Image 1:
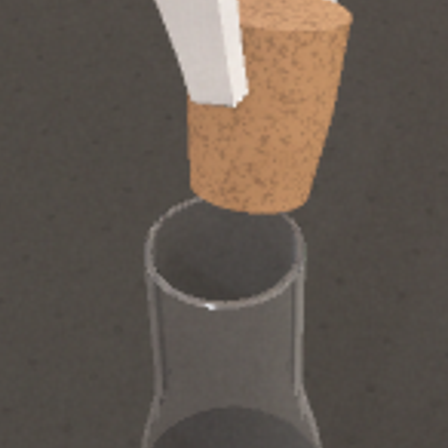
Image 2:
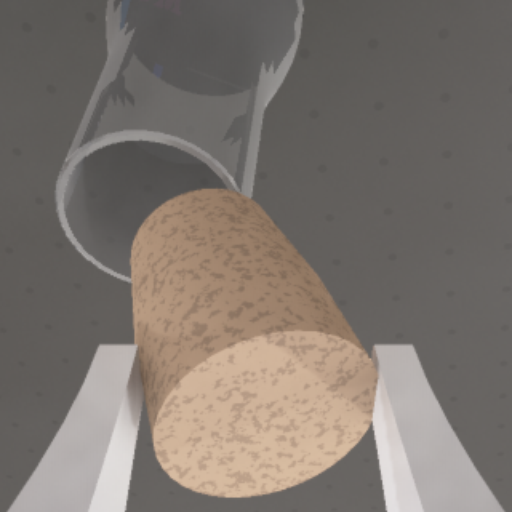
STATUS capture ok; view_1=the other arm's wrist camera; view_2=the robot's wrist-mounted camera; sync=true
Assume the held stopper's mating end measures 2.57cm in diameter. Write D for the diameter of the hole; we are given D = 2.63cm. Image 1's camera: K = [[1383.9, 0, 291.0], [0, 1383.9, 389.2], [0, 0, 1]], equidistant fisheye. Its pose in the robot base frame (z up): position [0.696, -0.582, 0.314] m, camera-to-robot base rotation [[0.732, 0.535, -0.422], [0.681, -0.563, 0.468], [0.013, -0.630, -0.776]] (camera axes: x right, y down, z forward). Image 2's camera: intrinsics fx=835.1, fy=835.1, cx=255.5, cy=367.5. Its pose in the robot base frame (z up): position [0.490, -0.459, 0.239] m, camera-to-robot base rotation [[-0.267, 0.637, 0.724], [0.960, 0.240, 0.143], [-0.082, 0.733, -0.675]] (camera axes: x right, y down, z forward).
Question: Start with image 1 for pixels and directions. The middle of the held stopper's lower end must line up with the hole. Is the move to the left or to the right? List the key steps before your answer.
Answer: Leading end at (249, 188), hole at (224, 247)
Gap along the axis ≈ 7.2 mm
Pushed straight in, it lands at (249, 217)
Its miss has a component of 26.0 px to the right
Scale that way ≈ 5.55 px/mm
Offset = 26.0 / 5.55 = 4.7 mm
Answer: Left
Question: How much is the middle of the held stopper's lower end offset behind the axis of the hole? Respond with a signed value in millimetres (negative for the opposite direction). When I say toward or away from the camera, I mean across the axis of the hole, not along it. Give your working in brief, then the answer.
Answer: Image 1: leading end at (249, 188), hole at (224, 247)
Image 2: leading end at (203, 253), hole at (150, 217)
Let g be the gap along the axis, d the offset away from image 1's camera, and s the offset to the right in image 1
s ≈ 4.7 mm
In image 1 it looks 10.4 mm out along the axis: 0.71 g + 0.71 d - 0.01 s = 10.4
In image 2 it looks 2.7 mm out along the axis: 0.63 g - 0.57 d + 0.53 s = 2.7
Solving: g = 7.2 mm, d = 7.6 mm
Answer: 7.6
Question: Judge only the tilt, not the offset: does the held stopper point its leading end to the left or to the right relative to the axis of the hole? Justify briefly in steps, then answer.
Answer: Leading end at (249, 188)
30 mm back along its center line: (268, 28)
If it were straight, that would be at (248, 54)
The difference has a component of 22.3 px to the right
At about 6.0 px/mm, that's 22.3 / 6.0 = 3.7 mm
Its tail end leans asin(3.7 / 30) = 7° that way, so its leading end points to the left
Answer: Left
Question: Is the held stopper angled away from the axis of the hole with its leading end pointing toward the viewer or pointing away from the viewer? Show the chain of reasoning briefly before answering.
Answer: If it were straight, the held stopper would be seen about 47° from end-on
It's seen about 67° from end-on
Its tail end leans 67 - 47 = 20° away from the viewer, so its leading end points toward the viewer
Answer: Toward
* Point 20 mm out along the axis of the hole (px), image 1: (221, 163)
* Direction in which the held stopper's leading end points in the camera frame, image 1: [-0.12, 0.85, 0.52]
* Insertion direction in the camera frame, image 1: [-0.01, 0.63, 0.78]
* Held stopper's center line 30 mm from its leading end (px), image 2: (260, 398)
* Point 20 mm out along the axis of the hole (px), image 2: (125, 308)
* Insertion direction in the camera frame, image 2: [0.08, -0.73, 0.68]
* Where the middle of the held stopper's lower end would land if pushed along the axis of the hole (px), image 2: (209, 222)
